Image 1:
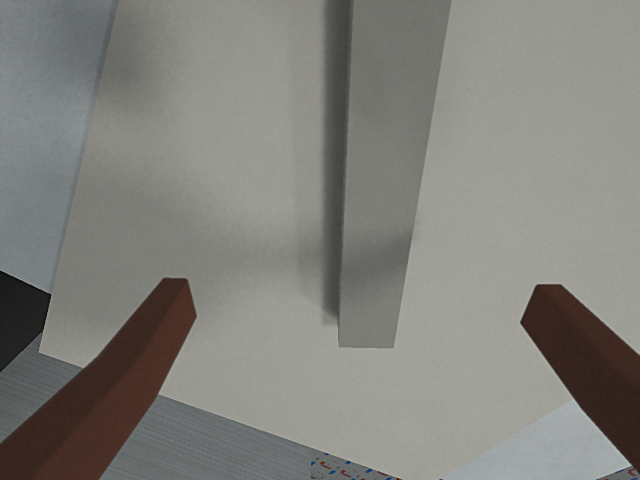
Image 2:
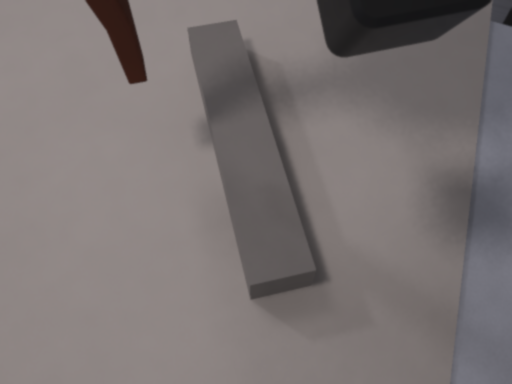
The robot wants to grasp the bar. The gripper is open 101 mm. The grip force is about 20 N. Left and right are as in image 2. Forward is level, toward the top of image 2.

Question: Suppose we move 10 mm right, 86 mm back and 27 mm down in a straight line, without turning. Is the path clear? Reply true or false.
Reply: true
